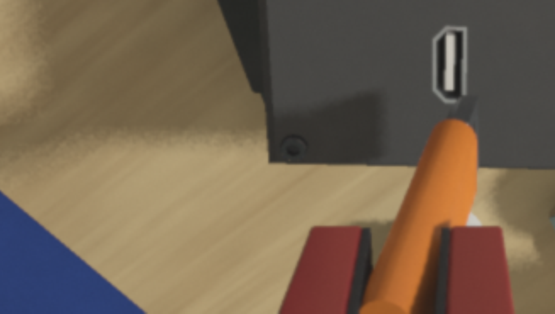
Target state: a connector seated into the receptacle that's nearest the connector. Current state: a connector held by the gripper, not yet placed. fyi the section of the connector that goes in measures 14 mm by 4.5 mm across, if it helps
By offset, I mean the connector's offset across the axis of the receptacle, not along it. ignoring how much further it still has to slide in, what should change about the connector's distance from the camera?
make it closer
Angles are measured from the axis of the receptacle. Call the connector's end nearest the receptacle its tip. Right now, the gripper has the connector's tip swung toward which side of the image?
Right
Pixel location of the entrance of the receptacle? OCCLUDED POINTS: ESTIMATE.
x=449, y=65
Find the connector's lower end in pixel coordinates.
x=465, y=130
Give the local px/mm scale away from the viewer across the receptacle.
4.9
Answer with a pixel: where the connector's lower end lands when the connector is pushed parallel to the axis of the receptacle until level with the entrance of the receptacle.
x=467, y=89
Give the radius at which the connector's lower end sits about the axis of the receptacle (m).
0.0060 m
